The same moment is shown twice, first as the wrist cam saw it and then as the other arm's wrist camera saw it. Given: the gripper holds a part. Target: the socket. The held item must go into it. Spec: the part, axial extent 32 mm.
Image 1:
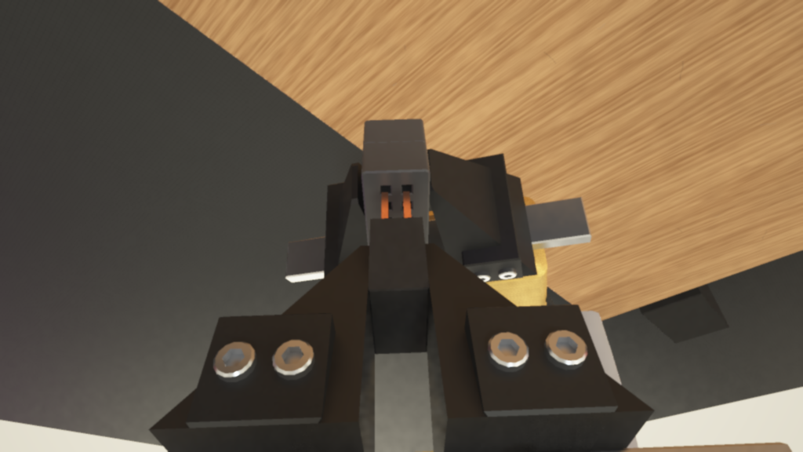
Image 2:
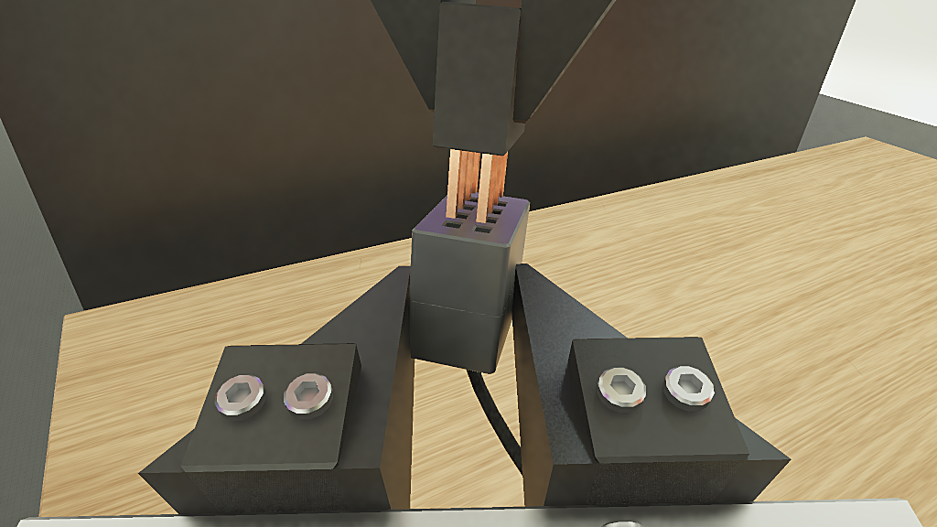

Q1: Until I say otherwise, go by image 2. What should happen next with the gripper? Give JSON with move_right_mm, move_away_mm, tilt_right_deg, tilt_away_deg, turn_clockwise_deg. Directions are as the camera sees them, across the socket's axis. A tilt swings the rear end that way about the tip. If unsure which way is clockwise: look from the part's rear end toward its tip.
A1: {"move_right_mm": 0.2, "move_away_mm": 0.1, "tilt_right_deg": 0, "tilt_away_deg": 0, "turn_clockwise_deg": 0}
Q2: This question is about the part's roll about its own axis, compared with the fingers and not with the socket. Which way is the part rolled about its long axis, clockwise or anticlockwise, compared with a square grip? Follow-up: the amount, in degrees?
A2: 0°
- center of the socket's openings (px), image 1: (397, 214)
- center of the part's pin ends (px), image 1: (396, 218)
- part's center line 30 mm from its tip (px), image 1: (399, 317)
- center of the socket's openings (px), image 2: (477, 213)
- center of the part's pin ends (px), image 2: (476, 205)
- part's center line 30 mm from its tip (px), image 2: (493, 19)
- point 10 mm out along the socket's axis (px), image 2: (482, 157)
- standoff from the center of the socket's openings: 1.4 mm
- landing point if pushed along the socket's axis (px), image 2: (475, 213)
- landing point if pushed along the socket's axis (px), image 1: (396, 214)
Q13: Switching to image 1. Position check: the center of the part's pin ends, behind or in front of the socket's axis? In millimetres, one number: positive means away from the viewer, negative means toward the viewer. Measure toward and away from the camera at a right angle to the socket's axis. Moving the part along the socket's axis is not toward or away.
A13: 0.1
